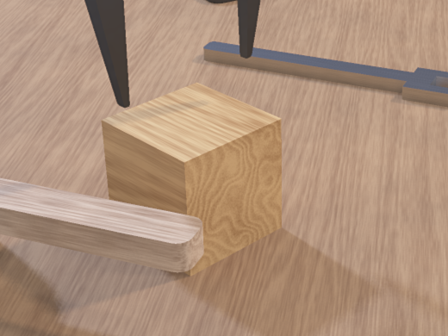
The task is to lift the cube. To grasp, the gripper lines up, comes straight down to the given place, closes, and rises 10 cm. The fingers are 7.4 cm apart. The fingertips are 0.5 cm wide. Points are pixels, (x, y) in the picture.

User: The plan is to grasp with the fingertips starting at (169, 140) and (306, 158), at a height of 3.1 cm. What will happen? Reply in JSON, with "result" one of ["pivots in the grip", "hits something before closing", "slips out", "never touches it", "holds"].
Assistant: {"result": "slips out"}
